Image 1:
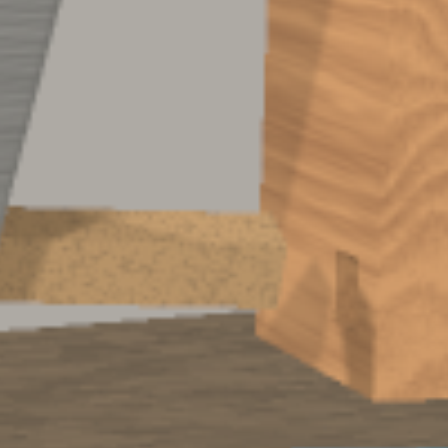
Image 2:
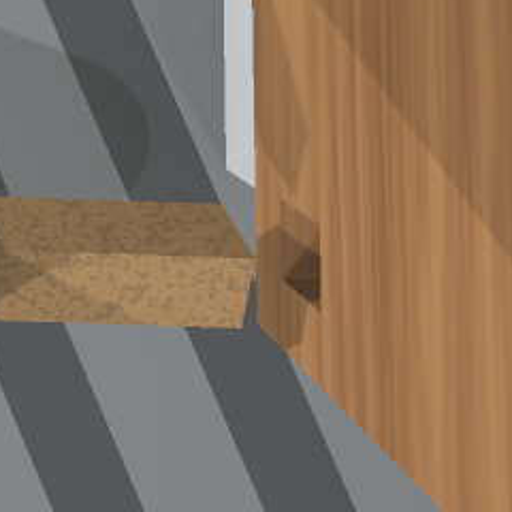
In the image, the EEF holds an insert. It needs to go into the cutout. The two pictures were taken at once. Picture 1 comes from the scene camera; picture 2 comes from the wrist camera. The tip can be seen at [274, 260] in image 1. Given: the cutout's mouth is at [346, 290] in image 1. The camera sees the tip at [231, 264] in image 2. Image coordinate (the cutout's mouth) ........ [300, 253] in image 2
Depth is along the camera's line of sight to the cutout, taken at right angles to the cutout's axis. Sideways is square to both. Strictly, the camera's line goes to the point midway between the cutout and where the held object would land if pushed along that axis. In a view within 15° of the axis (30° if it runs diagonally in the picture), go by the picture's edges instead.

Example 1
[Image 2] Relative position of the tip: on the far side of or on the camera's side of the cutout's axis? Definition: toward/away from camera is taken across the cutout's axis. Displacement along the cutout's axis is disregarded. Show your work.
Image 2: tip at [231, 264], cutout at [300, 253]
Image 1: tip at [274, 260], cutout at [346, 290]
Let g be the gap along the axis, d the offset away from image 2's camera, and s the offset downward in image 2
s ≈ 1.2 mm
In image 2 it looks 6.8 mm out along the axis: 0.91 g + 0.41 d = 6.8
In image 1 it looks -3.7 mm across the axis (down is positive): 0.98 d - 0.19 s = -3.7
Solving: g = 9.1 mm, d = -3.5 mm
Answer: Camera's side
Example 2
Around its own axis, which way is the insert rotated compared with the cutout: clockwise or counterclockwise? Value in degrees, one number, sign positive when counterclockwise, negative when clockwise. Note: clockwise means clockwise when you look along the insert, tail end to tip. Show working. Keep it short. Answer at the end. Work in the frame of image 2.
Across its tip, its midline runs from [225, 297] to [237, 230]
Matched to the cutout, that would run from [230, 305] to [231, 223]
So it's rolled about 20° clockwise
Answer: -20
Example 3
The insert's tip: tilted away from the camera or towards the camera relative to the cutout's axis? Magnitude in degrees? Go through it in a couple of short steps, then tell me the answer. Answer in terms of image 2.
If it were straight, the insert would be seen about 70° from end-on
It's seen about 68° from end-on
Its tail end leans 70 - 68 = 2° towards the camera, so its tip points away from the camera
Answer: Away, 2°
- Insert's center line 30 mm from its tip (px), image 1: [29, 255]
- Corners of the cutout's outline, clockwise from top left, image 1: [337, 249], [358, 259], [355, 333], [334, 322]
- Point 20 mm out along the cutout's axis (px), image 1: [184, 291]
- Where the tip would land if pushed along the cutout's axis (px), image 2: [316, 265]
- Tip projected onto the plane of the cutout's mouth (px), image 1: [347, 260]
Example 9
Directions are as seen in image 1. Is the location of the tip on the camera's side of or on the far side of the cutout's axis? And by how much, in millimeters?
Camera's side, 0.5 mm
